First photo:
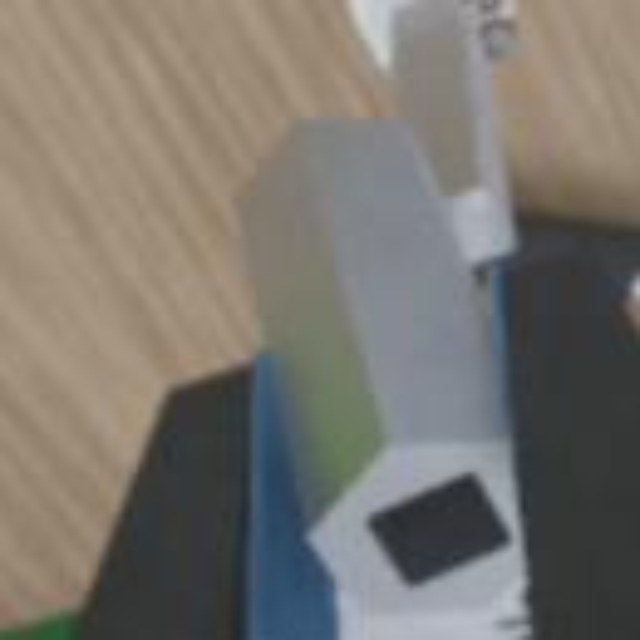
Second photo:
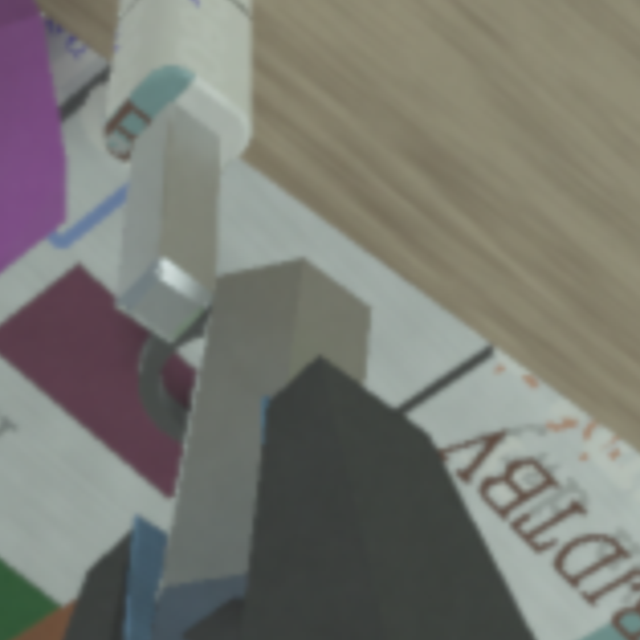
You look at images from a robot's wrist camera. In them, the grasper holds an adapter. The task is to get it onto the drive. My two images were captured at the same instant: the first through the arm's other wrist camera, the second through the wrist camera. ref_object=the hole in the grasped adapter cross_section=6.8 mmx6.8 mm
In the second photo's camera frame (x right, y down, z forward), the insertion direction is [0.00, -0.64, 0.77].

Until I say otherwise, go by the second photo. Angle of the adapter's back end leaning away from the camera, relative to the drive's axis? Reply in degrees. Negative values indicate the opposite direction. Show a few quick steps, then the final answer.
Leading end at (286, 322)
10 mm back along its center line: (275, 404)
If it were straight, that would be at (288, 393)
The difference has a component of 12.1 px farther from the camera
At about 10.06 px/mm, that's 12.1 / 10.06 = 1.2 mm
Its back end leans asin(1.2 / 10) = 7° that way, so its leading end points closer to the camera
Answer: 7

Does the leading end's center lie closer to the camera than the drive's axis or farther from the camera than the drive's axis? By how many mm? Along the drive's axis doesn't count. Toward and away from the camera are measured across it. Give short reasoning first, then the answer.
The second photo: leading end at (286, 322), drive at (165, 307)
The first photo: leading end at (338, 196), drive at (462, 241)
Let g be the gap along the axis, d the offset away from the second photo's camera, and s the offset to the right in the second photo
s ≈ 10.3 mm
In the second photo it looks 0.5 mm out along the axis: 0.56 g + 0.83 d - 0.05 s = 0.5
In the first photo it looks -4.1 mm out along the axis: 0.63 g - 0.64 d - 0.44 s = -4.1
Solving: g = 1.1 mm, d = 0.5 mm
Answer: farther, 0.5 mm

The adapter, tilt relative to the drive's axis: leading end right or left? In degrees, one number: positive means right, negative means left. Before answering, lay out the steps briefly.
Leading end at (286, 322)
10 mm back along its center line: (275, 404)
If it were straight, that would be at (288, 393)
The difference has a component of 12.1 px left
At about 12.48 px/mm, that's 12.1 / 12.48 = 1.0 mm
Its back end leans asin(1.0 / 10) = 6° that way, so its leading end points right
Answer: 6

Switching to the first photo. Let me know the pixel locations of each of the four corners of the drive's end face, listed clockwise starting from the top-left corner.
(414, 228), (482, 203), (508, 255), (441, 278)

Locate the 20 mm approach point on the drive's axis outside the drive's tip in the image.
(484, 436)

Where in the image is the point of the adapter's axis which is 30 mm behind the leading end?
(425, 481)

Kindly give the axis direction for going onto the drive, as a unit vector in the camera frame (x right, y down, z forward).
[-0.01, -0.52, 0.85]

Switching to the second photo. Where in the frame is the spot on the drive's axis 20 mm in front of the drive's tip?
(155, 454)

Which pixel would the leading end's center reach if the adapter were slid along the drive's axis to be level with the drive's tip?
(286, 315)

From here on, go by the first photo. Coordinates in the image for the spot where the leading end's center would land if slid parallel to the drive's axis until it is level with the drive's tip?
(338, 187)
